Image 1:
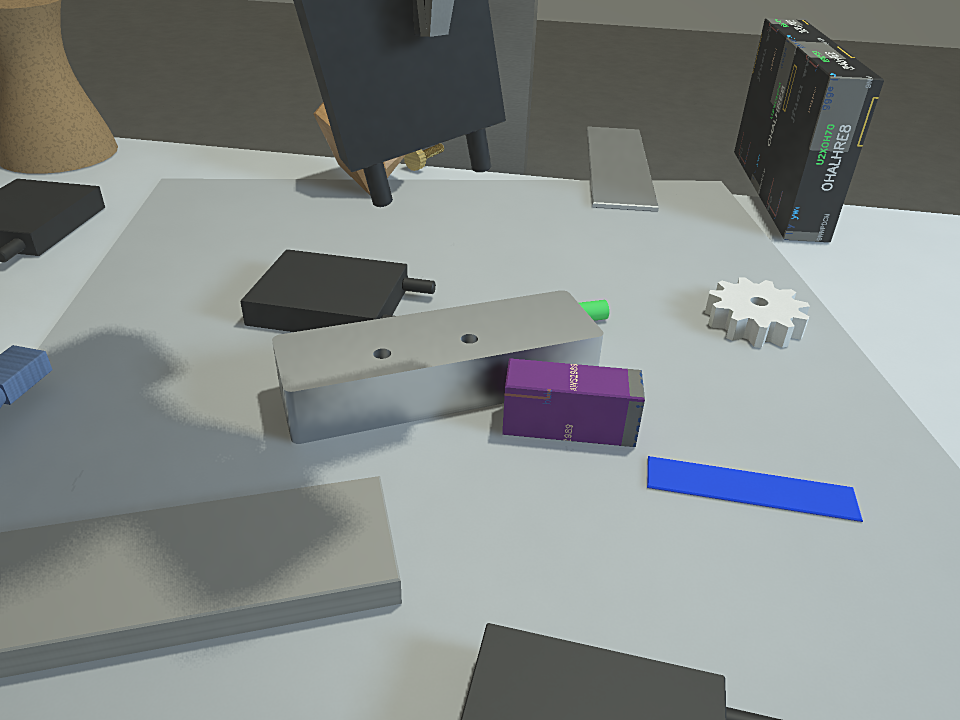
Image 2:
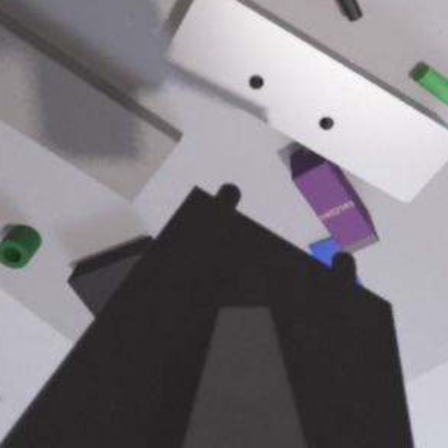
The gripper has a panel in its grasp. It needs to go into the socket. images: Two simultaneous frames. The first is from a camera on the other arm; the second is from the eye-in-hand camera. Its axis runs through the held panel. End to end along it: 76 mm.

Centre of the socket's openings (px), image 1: x=426, y=346
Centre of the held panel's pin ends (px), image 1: x=433, y=185
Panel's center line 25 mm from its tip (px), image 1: x=416, y=108
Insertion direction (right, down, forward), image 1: [-0.03, 0.81, 0.58]
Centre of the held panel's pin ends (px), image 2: x=286, y=226
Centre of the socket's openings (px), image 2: x=291, y=103
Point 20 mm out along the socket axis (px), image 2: x=294, y=123
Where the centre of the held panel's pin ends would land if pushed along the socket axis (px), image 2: x=281, y=120
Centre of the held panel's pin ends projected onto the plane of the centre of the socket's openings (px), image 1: x=434, y=359
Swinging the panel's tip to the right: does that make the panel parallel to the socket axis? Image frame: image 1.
No
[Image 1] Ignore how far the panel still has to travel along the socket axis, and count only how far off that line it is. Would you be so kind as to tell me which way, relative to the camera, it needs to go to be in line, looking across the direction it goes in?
Away from the camera
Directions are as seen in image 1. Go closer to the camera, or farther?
Farther.
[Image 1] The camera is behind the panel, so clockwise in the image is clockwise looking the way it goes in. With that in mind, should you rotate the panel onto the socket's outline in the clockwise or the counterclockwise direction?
Rotate it in the clockwise direction.
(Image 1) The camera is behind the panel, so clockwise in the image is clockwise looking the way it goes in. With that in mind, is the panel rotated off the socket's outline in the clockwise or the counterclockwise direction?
It's rotated off in the counterclockwise direction.
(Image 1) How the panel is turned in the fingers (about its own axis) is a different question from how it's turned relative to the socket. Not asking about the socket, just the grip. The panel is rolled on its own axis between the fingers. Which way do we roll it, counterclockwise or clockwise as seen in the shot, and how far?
Counterclockwise, 28°
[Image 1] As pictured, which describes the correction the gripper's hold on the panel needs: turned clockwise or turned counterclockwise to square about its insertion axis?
It needs to be turned counterclockwise.
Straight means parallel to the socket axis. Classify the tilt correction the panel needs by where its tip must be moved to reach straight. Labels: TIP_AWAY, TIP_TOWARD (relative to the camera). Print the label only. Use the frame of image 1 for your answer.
TIP_TOWARD
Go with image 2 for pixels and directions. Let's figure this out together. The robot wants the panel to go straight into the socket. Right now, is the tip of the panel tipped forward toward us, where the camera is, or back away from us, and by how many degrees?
Back away from us, 8 degrees.
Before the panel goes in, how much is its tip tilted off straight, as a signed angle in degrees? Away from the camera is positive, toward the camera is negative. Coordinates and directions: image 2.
+8°
